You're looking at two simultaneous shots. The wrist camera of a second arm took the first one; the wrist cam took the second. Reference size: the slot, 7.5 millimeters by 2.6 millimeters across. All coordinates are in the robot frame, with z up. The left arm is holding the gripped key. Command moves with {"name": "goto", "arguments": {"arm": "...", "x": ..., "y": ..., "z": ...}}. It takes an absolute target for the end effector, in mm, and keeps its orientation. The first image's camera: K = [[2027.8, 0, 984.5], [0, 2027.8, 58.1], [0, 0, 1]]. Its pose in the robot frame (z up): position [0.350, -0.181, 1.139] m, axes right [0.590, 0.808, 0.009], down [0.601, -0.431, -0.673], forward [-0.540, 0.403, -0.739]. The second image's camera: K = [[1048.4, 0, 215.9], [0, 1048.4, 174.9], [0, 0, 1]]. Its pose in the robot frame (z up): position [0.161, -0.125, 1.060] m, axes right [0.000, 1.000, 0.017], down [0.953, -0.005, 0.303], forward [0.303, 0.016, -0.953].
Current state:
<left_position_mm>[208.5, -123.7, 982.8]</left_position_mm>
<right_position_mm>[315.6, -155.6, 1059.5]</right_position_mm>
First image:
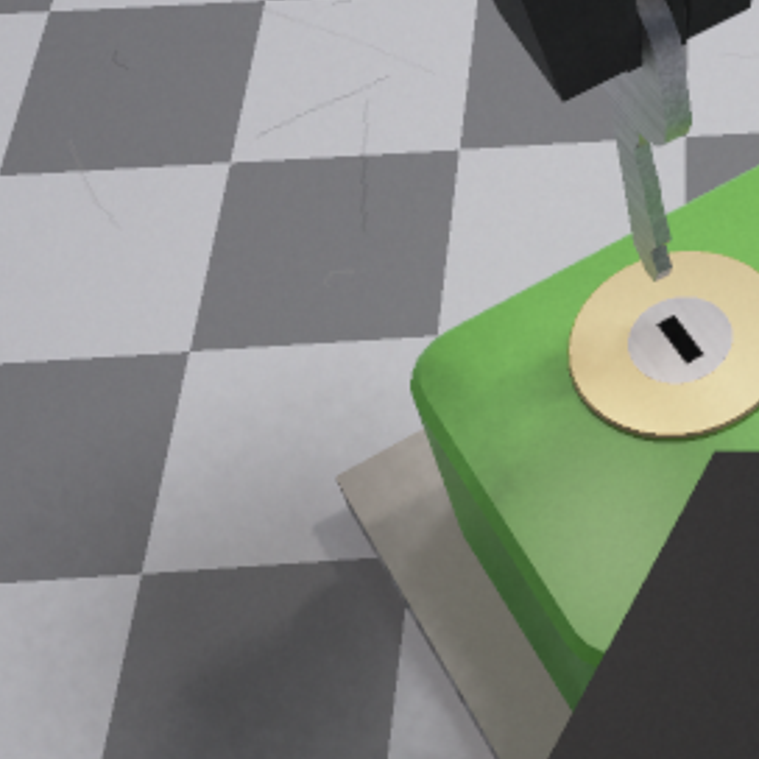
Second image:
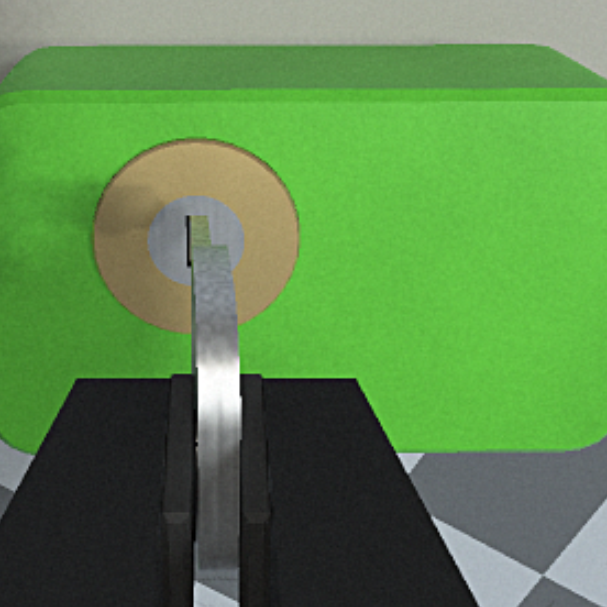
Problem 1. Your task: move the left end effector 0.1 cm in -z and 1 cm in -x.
{"name": "goto", "arguments": {"arm": "left", "x": 198.5, "y": -123.7, "z": 981.8}}
